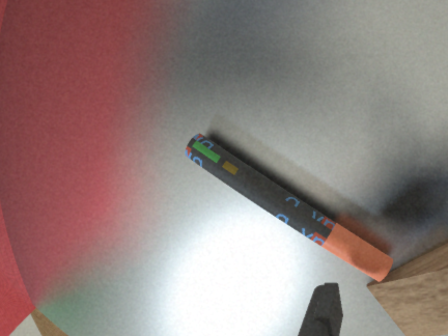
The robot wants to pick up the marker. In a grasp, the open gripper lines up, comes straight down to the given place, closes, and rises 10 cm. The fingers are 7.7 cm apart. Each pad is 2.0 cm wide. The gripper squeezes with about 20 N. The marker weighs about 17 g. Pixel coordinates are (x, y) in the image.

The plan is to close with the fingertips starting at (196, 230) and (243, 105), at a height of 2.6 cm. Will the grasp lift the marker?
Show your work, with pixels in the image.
Way in: clear.
Between the pads: nothing. They close 1.0 cm short of it.
Answer: No.
